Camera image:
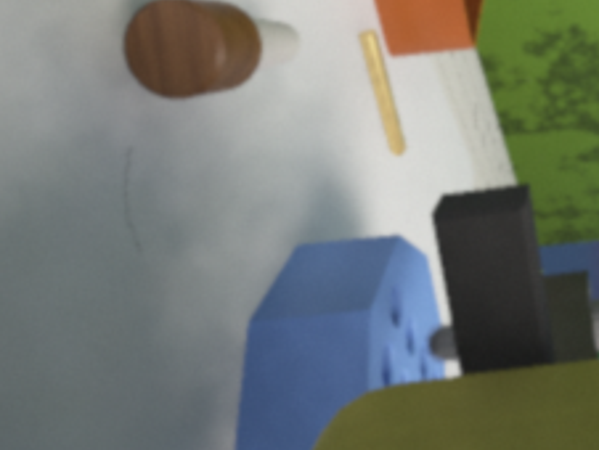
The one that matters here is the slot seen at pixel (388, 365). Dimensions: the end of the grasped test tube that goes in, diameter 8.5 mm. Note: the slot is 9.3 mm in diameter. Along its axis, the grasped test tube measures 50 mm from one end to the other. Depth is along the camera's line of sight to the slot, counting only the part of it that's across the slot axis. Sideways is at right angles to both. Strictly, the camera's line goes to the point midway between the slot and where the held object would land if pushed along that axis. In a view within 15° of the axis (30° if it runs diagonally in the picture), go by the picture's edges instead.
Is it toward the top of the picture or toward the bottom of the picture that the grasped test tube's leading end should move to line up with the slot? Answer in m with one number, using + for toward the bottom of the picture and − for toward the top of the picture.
0.0035

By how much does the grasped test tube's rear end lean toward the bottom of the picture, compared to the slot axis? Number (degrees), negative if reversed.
-1

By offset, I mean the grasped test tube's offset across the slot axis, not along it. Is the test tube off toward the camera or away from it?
toward
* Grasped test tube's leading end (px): (425, 345)
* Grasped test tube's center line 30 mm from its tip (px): (560, 329)
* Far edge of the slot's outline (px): (394, 364)
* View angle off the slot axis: 73°
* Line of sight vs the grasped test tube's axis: 75°
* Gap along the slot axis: 0.0115 m
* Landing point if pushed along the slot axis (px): (374, 350)
